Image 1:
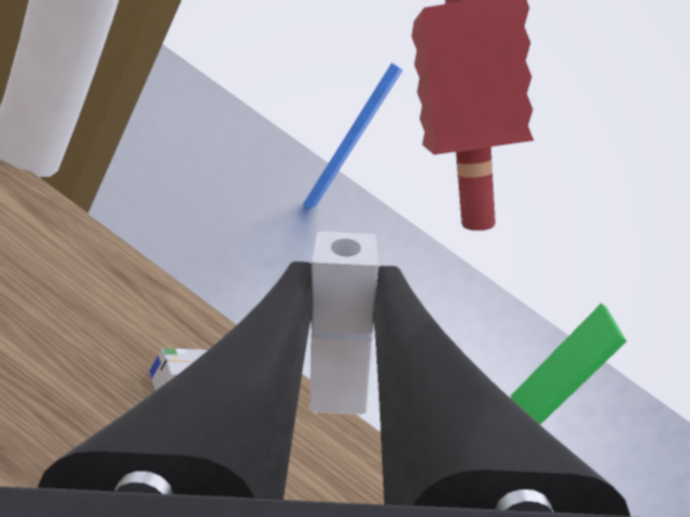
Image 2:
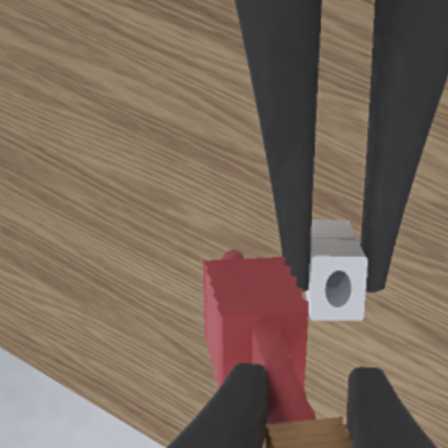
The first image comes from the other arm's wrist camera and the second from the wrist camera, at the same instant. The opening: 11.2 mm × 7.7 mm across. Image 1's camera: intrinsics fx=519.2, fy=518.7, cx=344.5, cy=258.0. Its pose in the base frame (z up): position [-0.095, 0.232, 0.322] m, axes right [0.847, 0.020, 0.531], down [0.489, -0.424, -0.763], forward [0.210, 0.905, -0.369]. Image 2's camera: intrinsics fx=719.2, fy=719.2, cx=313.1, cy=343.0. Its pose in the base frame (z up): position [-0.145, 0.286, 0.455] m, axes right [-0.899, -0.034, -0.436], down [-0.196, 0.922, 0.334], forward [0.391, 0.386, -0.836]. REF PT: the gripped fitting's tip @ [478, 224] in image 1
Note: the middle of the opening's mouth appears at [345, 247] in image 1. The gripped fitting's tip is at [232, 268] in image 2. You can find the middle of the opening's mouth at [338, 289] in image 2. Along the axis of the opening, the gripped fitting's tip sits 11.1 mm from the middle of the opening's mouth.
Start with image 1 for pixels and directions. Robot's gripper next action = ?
Tilt the gripped fitting's back end 12° right and 6° closer to the camera, pivoting on its leading end. Shift the gripped fitting 30 mm left and 5 mm farther from the camera. Then guide it straight in.
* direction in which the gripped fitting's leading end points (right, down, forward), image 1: [0.14, 0.94, 0.30]
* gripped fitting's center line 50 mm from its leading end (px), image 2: [270, 367]
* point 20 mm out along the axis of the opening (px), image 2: [345, 313]
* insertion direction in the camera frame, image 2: [-0.07, -0.39, 0.92]
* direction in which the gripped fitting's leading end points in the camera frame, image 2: [-0.25, -0.50, 0.83]
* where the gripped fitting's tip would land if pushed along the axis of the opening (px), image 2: [234, 256]
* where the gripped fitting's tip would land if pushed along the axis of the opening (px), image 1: [471, 269]
